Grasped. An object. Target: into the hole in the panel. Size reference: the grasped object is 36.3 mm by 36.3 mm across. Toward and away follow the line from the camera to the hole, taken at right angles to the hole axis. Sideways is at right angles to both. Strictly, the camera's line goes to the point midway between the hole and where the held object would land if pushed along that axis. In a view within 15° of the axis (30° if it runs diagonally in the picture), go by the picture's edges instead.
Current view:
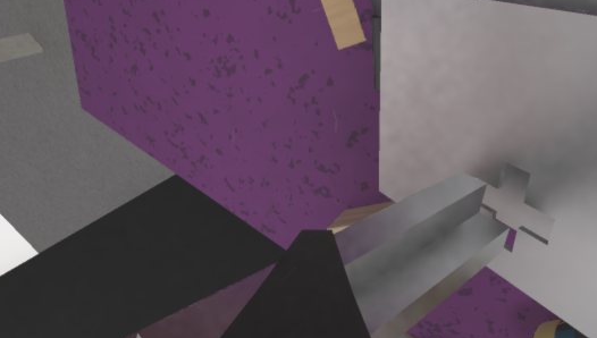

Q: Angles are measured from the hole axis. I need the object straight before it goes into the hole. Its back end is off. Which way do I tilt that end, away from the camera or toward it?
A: Away from the camera.

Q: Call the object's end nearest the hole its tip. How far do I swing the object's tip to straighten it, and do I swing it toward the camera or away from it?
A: 12°, toward the camera

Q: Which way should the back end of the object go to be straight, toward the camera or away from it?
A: Away from the camera, by 12°.

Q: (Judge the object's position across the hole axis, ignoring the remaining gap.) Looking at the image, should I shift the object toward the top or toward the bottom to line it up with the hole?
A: Shift it toward the bottom of the image.

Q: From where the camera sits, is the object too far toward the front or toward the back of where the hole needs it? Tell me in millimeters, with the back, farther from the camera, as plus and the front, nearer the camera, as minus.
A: +10.4 mm

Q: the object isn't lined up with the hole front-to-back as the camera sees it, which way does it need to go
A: forward, toward the camera

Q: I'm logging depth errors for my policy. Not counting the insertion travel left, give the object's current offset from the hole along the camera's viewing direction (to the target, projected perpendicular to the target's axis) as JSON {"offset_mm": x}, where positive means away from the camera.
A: {"offset_mm": 10.4}
